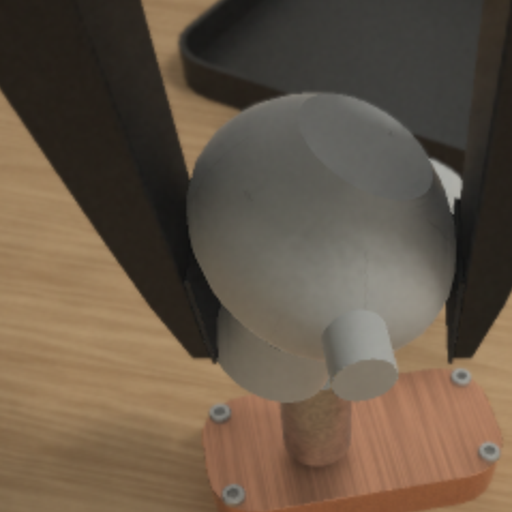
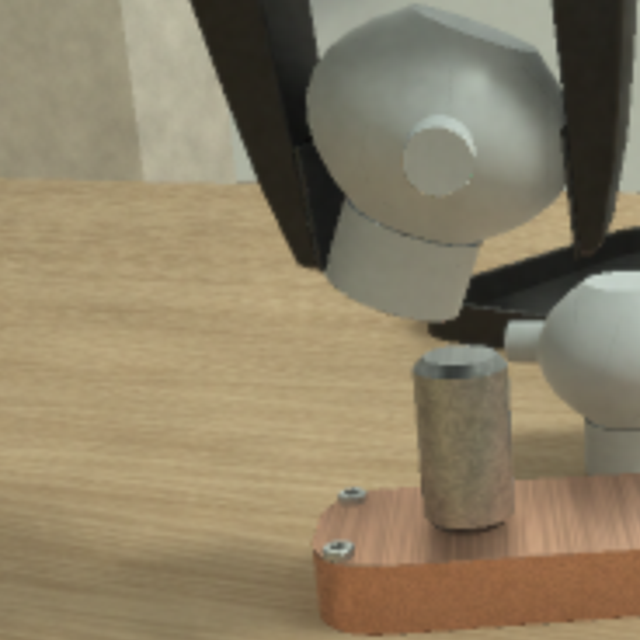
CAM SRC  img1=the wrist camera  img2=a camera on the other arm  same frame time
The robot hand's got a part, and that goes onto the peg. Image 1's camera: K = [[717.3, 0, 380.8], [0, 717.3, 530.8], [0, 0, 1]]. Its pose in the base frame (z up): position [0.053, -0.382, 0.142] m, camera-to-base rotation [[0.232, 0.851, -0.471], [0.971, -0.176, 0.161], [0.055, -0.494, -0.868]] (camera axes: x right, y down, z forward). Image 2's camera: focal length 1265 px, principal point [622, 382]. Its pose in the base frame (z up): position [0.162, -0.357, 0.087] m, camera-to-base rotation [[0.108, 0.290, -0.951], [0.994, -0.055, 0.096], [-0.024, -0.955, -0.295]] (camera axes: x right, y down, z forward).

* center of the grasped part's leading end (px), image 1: [271, 353]
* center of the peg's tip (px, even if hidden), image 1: [314, 354]
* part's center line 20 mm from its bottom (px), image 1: [307, 275]
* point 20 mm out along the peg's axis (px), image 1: [311, 280]
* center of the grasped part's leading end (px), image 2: [392, 292]
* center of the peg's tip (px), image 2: [459, 354]
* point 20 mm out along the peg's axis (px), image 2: [452, 243]
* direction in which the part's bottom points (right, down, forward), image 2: [-0.34, 0.88, 0.32]
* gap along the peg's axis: 15 mm
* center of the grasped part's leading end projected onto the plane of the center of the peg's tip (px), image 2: [399, 377]
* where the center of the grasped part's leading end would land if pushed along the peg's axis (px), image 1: [277, 403]
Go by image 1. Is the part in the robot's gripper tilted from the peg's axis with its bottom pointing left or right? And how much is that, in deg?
21 degrees left
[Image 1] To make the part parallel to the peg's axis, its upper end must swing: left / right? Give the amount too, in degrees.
21 degrees left
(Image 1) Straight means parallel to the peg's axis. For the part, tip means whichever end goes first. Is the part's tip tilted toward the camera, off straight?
No.
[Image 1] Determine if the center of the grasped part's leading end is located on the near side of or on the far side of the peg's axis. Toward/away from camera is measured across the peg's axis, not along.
near side
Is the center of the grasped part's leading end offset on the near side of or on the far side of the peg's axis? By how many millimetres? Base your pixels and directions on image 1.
13 mm to the near side
